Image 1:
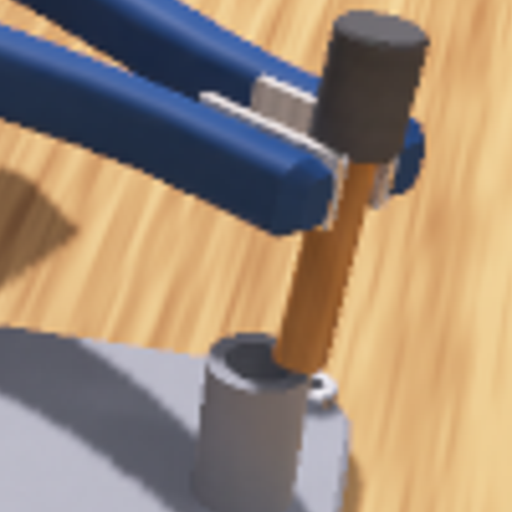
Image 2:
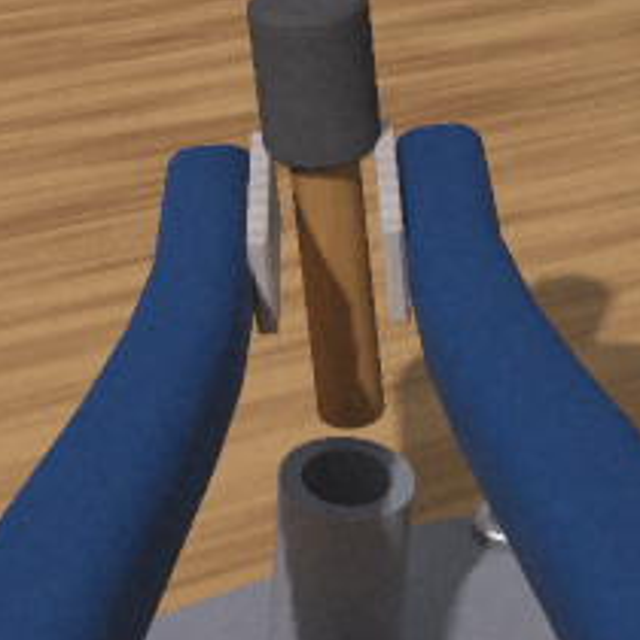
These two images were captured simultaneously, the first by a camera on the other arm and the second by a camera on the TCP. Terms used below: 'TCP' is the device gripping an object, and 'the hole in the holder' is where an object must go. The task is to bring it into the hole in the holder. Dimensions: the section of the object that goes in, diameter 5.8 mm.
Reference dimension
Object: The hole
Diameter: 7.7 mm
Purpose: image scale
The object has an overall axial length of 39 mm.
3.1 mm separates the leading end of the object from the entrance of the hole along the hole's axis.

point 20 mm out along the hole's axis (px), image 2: (362, 269)
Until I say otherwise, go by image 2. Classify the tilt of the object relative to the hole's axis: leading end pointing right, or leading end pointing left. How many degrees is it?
right, 9°
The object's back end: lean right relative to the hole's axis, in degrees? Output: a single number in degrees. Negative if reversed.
-9
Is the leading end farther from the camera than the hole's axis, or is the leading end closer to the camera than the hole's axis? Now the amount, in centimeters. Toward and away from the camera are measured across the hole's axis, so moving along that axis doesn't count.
farther, 0.53 cm
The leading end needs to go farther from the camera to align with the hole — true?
no
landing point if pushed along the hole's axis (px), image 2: (349, 439)
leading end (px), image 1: (299, 360)
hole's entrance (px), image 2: (346, 477)
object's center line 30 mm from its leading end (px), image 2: (317, 93)
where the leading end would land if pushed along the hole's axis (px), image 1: (296, 383)
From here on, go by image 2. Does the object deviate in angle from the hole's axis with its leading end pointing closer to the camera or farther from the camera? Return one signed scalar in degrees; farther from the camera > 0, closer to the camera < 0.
0
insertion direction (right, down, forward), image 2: [-0.05, 0.93, 0.36]
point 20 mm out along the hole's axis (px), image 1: (279, 205)
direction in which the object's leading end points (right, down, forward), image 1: [-0.13, 0.89, 0.45]
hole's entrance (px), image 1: (259, 361)
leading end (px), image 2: (351, 409)
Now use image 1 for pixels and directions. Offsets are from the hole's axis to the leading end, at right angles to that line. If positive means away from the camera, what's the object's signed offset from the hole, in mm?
-3.1 mm
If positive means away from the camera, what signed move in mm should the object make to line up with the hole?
+3.1 mm
